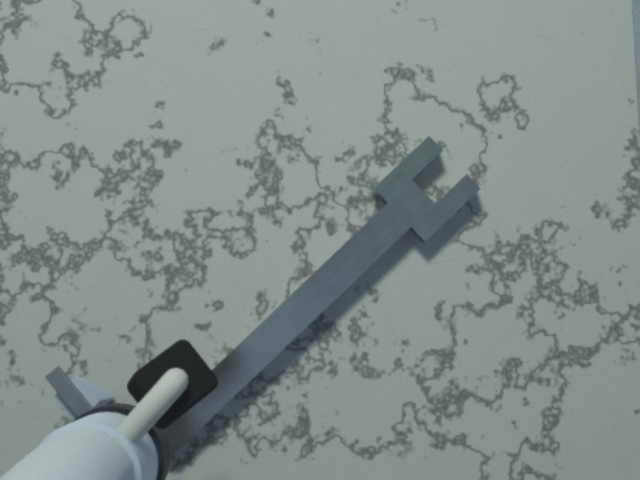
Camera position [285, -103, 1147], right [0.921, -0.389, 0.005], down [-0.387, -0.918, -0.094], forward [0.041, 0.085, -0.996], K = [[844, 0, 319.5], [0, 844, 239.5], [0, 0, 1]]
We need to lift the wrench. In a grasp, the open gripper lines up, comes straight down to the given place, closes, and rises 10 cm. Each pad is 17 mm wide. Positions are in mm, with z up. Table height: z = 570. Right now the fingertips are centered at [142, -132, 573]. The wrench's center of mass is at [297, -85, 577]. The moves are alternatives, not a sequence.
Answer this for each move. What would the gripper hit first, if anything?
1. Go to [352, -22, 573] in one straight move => The wrench
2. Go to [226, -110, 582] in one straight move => Nothing
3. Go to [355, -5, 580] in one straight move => The wrench
